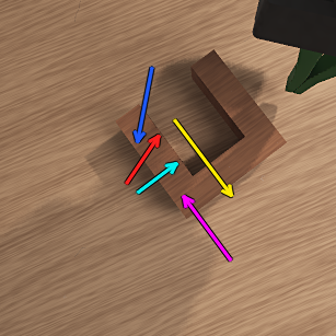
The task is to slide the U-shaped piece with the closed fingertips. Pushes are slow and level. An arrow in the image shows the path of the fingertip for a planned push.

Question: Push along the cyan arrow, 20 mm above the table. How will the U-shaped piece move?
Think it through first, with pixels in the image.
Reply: The push goes from (138, 192) to (176, 163).
In the image, it goes mostly right.
The center of mass is at (206, 141).
The push's line passes through the center of mass.
Pushing right, through the center of mass, slides it with almost no turn.
Answer: It slides along with almost no turn.
